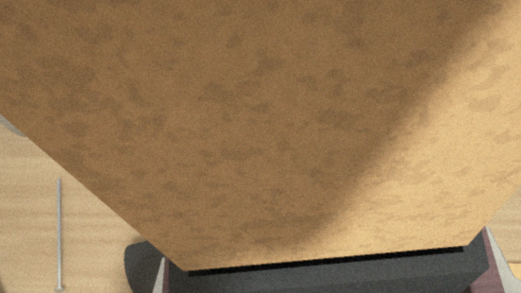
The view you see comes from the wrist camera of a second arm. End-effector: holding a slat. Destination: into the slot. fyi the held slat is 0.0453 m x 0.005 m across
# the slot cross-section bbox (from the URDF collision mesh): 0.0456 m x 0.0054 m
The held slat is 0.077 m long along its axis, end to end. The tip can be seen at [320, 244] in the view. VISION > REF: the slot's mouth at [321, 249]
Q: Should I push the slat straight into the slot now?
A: Yes. It's lined up and straight, so push it straight in.
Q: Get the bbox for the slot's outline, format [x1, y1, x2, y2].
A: [188, 221, 464, 277]
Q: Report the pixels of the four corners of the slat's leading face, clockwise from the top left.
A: [183, 242], [461, 215], [467, 245], [183, 271]
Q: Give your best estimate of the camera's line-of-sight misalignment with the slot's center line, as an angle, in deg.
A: 19°
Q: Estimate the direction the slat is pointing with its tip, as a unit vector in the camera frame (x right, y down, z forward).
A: [0.11, 0.31, 0.94]
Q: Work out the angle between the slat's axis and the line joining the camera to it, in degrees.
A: 19°
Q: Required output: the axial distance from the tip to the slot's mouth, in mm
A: 3 mm
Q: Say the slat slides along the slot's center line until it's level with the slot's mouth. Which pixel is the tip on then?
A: [320, 249]
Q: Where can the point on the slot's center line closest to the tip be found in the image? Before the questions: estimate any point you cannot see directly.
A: [320, 244]
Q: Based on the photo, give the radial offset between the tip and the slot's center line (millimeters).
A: 0 mm
